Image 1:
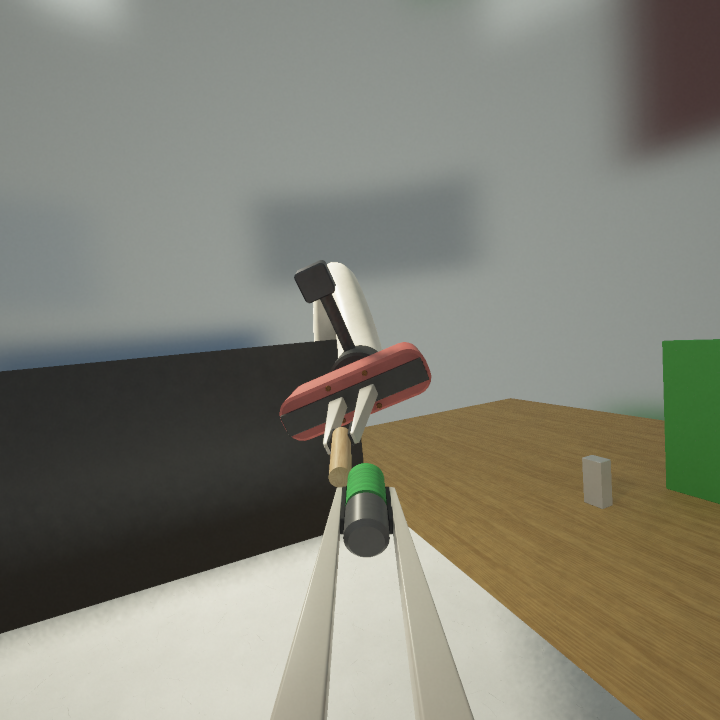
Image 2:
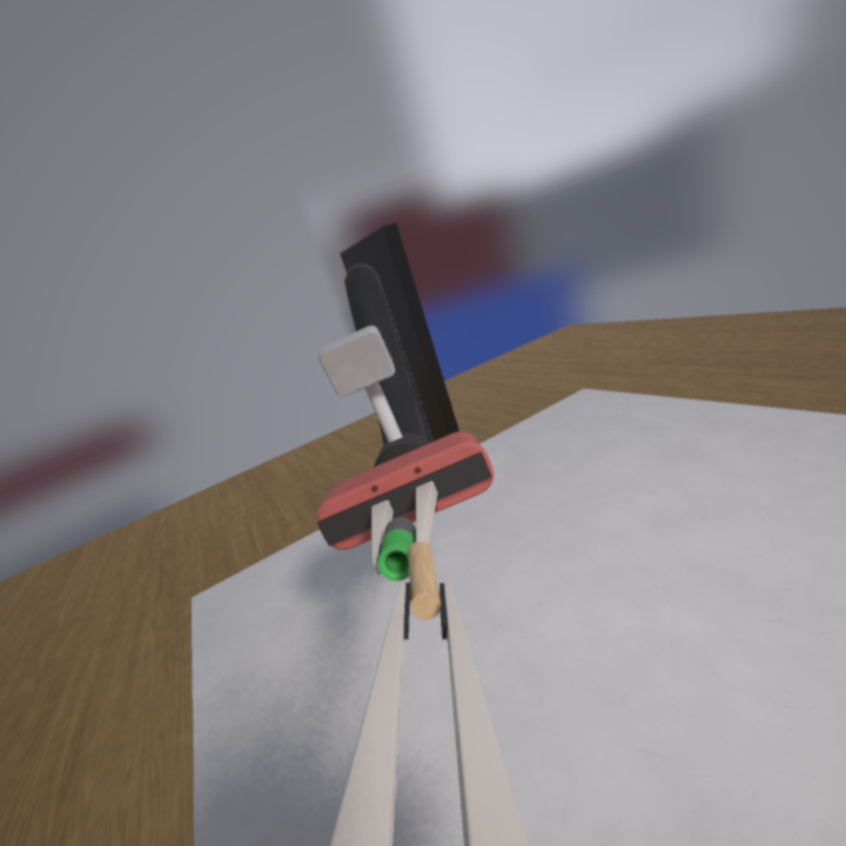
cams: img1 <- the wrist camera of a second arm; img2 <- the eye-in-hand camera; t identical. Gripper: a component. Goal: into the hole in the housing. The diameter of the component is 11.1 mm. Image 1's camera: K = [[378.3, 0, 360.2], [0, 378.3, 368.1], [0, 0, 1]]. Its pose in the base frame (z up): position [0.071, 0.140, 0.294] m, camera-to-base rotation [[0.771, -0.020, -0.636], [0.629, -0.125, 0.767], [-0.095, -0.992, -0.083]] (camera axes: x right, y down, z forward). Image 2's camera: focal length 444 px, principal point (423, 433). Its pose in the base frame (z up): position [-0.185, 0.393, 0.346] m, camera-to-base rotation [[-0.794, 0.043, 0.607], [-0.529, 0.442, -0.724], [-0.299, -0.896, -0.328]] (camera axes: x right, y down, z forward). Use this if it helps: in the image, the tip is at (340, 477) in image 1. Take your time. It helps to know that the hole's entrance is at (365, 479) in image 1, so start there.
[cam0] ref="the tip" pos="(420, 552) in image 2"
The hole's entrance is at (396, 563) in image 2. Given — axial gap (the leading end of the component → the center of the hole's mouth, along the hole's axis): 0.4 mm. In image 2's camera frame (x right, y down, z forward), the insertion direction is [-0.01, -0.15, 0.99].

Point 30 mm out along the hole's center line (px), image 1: (365, 449)
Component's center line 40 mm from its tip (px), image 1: (341, 441)
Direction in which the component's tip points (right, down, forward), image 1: [0.03, 0.25, -0.97]
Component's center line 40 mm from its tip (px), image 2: (424, 595)
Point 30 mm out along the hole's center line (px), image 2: (392, 596)
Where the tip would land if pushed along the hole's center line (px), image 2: (420, 552)
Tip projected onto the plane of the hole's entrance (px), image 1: (340, 477)
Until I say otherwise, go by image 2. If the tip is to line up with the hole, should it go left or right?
Left
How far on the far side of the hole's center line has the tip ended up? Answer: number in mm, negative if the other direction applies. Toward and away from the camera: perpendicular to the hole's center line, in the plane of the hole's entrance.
-6
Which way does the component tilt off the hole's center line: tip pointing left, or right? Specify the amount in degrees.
Left, 3°
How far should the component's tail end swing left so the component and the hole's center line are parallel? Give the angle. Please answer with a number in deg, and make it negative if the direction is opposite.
+3
